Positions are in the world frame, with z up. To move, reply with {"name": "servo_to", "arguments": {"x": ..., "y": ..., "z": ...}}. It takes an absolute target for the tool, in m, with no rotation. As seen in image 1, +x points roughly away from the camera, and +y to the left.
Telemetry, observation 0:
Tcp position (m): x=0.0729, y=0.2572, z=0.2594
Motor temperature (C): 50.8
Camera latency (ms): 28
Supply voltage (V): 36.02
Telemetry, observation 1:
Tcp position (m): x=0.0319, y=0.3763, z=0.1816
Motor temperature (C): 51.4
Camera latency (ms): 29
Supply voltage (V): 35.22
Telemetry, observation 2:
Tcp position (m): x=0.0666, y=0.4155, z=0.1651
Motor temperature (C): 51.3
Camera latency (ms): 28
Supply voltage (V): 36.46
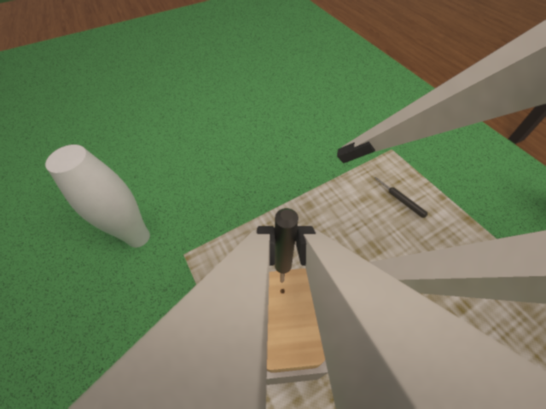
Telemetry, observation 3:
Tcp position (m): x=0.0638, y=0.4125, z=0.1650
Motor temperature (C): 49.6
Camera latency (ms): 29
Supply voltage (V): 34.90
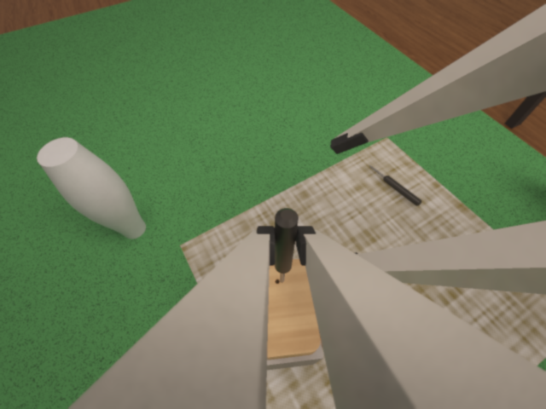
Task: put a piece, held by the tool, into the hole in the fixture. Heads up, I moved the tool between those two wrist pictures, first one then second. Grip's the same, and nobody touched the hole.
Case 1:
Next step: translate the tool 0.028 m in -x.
{"name": "servo_to", "arguments": {"x": 0.0358, "y": 0.4125, "z": 0.1650}}
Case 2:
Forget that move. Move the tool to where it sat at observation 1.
{"name": "servo_to", "arguments": {"x": 0.0319, "y": 0.3763, "z": 0.1816}}
